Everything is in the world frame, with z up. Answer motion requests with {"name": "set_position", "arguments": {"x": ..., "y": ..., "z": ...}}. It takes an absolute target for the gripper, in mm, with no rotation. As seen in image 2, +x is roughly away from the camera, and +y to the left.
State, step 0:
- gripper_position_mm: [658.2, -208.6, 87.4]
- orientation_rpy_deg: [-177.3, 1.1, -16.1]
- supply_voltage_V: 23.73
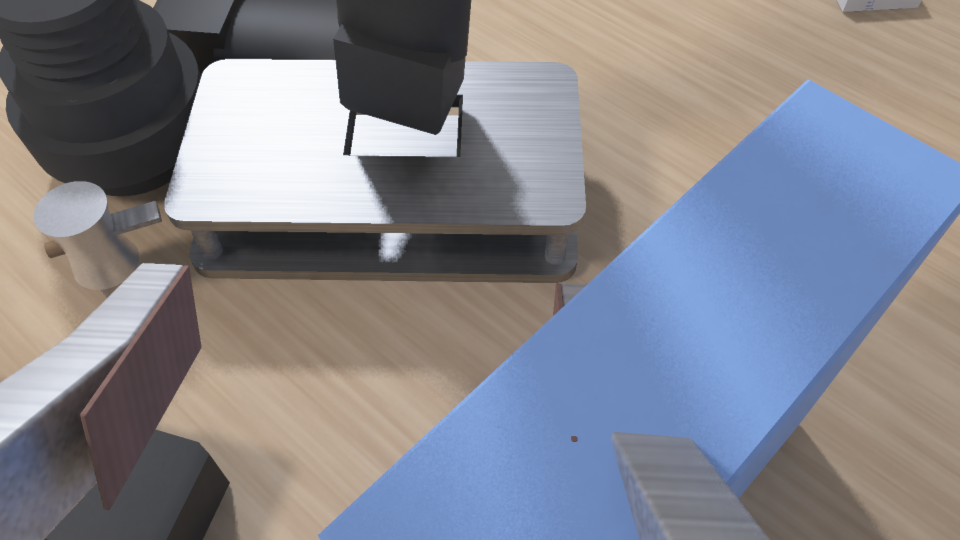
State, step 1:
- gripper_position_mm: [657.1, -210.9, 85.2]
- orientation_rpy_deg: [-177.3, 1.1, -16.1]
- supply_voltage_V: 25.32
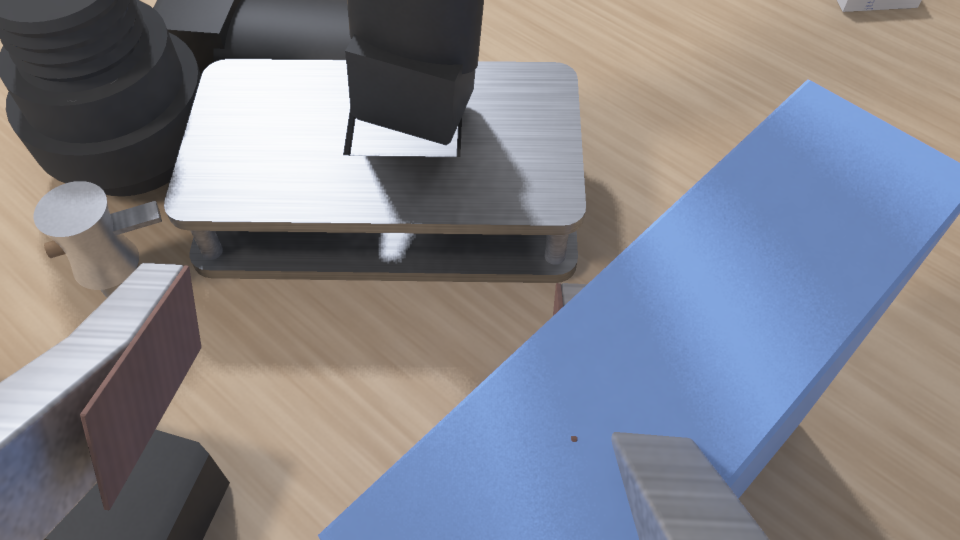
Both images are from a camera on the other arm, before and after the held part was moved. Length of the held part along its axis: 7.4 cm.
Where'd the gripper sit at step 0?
[658.2, -208.6, 87.4]

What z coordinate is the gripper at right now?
85.2

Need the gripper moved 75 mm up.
{"name": "set_position", "arguments": {"x": 657.1, "y": -210.9, "z": 160.2}}
